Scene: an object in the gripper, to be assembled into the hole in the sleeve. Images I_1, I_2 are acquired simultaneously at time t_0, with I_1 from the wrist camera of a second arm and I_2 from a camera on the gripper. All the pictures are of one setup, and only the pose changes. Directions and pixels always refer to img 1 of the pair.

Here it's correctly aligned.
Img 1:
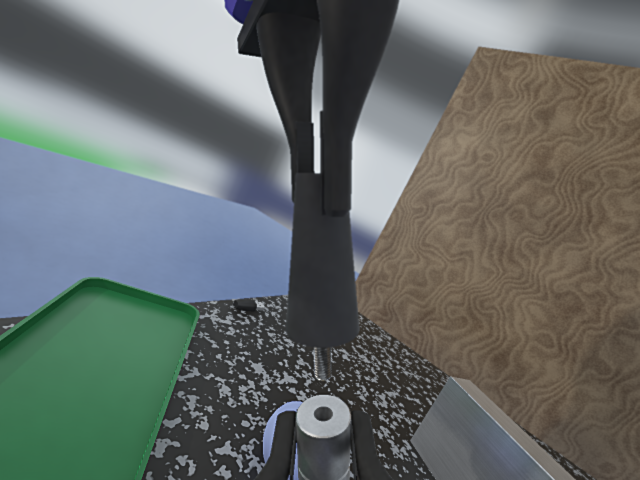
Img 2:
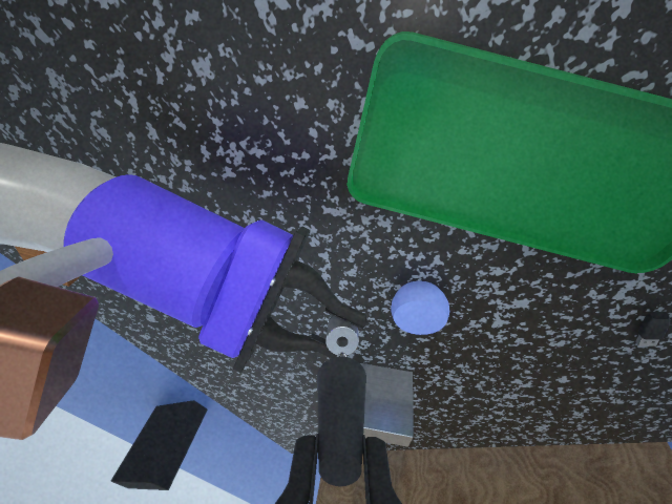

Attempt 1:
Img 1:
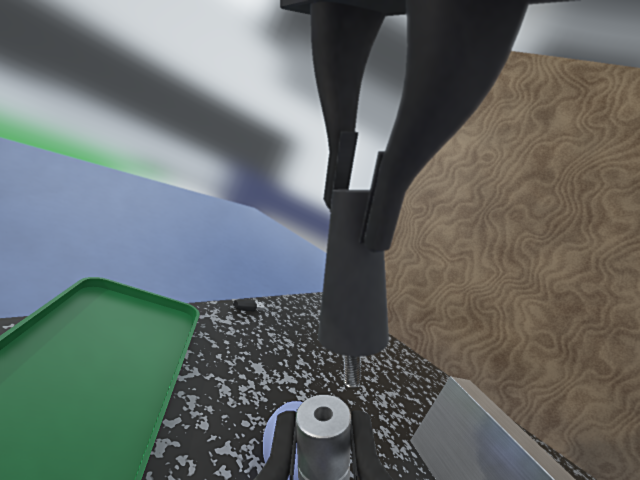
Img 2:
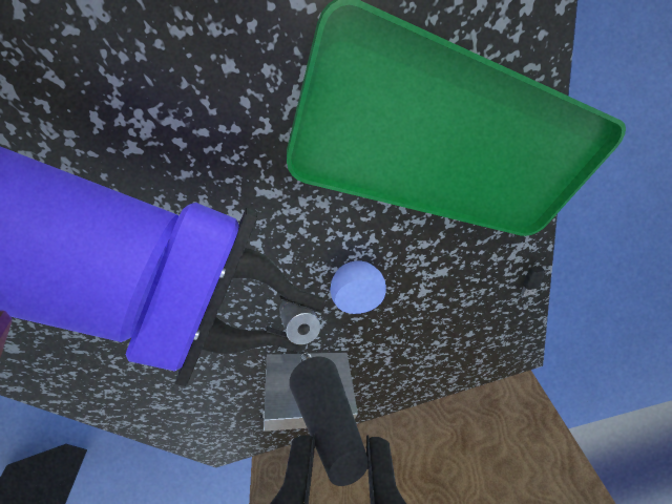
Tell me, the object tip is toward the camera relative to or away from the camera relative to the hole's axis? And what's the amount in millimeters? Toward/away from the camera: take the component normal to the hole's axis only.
4 mm away

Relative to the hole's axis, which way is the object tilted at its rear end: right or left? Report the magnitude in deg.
0°
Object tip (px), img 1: (351, 382)

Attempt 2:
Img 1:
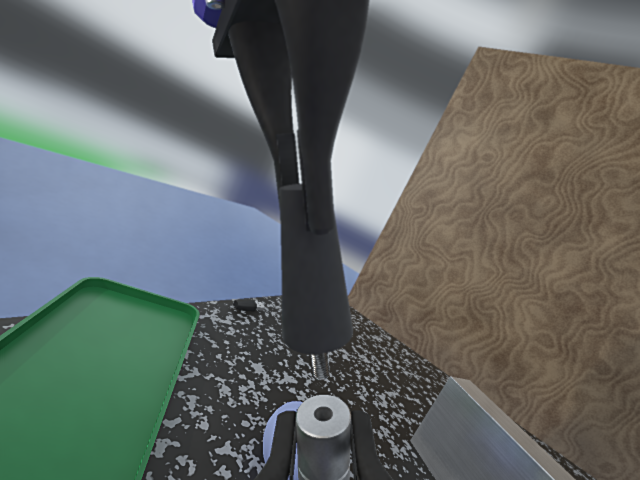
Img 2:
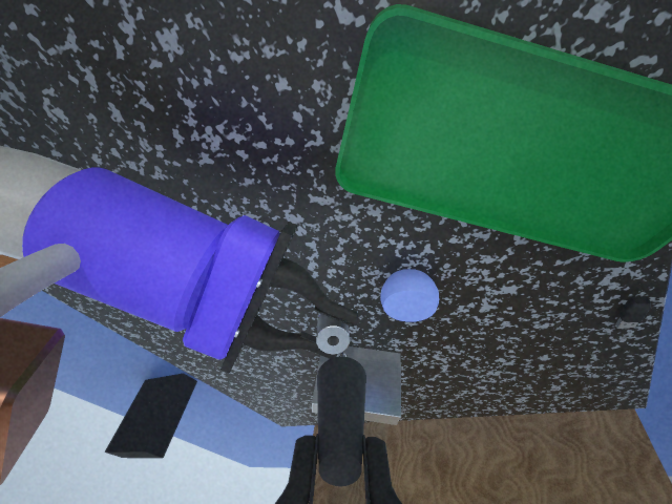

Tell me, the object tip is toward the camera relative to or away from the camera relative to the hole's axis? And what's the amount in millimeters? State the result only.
5 mm away

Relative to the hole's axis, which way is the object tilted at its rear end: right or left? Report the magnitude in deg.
4° left
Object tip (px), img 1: (321, 374)
